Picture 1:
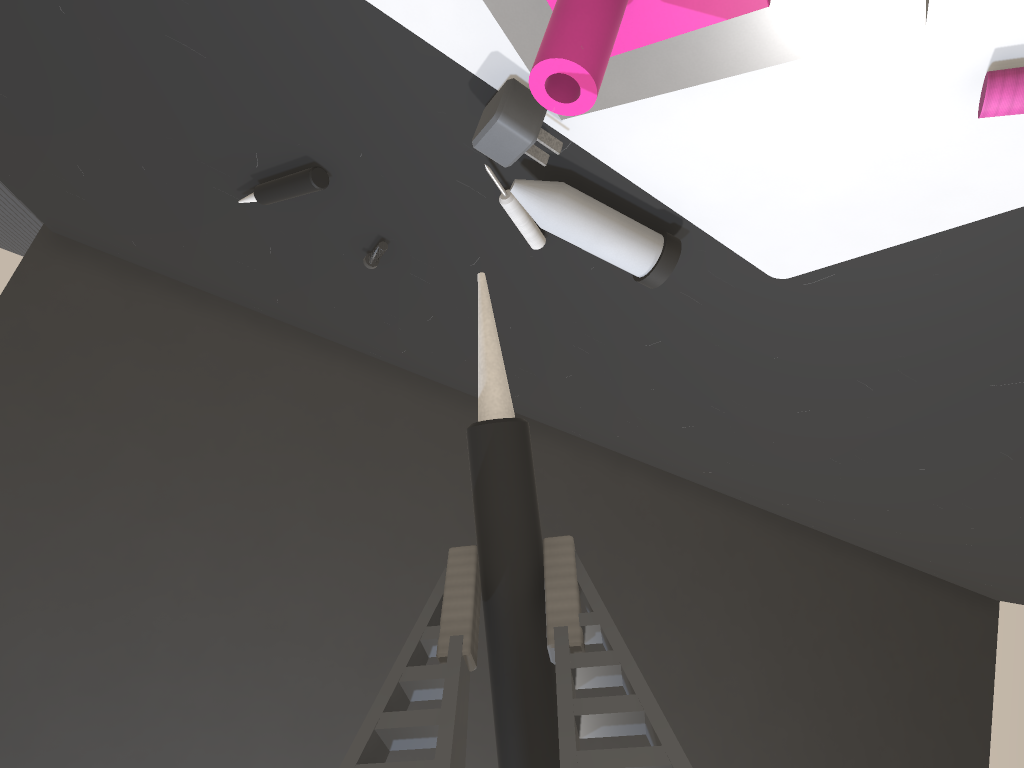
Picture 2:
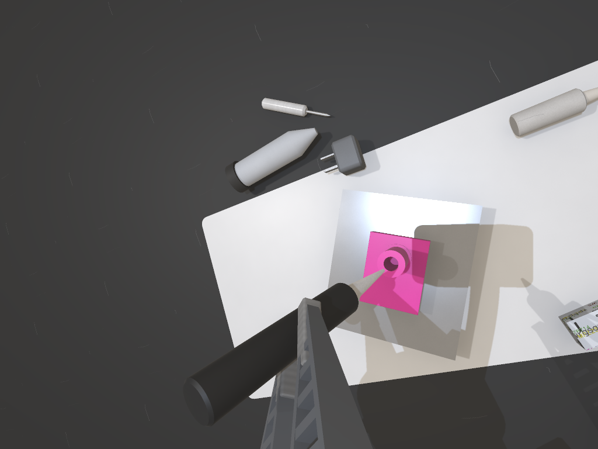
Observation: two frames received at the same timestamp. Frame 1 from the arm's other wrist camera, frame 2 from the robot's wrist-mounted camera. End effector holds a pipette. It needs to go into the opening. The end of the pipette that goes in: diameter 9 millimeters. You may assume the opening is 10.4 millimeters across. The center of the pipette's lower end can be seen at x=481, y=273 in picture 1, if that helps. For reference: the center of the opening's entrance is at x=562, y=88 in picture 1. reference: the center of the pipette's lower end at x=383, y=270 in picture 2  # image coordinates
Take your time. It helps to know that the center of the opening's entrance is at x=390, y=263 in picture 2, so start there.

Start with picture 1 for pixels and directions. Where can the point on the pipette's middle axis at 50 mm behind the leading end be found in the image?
x=502, y=474
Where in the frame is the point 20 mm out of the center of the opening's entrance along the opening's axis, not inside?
x=542, y=147
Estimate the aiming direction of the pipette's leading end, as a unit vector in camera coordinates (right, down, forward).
[-0.11, -0.98, 0.19]
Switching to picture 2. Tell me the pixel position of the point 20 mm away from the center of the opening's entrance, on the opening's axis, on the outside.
x=387, y=267
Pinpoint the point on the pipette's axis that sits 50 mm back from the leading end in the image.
x=329, y=308
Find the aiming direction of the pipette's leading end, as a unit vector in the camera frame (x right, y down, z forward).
[0.65, -0.23, 0.72]
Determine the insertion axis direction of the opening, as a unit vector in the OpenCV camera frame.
[0.37, 0.00, 0.93]
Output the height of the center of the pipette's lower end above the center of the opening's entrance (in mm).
60.2 mm
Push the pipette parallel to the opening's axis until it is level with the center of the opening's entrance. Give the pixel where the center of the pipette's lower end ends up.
x=394, y=259
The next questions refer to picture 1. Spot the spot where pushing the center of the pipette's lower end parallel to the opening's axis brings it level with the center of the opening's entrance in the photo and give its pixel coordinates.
x=547, y=86
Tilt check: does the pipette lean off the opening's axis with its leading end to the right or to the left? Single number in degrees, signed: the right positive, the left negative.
-24
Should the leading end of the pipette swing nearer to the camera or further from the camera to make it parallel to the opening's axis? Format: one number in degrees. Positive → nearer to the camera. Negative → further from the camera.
-1
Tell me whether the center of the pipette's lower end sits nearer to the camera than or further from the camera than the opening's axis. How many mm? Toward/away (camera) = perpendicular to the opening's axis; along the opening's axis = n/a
Further, 1.4 mm
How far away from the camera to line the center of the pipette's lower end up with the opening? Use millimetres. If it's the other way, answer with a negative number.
-1.4
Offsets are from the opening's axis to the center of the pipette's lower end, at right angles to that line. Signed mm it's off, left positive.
4.1 mm
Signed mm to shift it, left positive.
-4.1 mm
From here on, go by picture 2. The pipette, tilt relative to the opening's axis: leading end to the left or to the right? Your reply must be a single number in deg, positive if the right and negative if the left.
+20
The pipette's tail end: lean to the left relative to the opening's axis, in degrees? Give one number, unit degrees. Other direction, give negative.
+20
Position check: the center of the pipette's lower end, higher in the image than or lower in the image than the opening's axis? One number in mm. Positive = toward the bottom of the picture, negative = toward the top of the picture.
-3.5
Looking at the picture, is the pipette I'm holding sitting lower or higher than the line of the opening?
higher
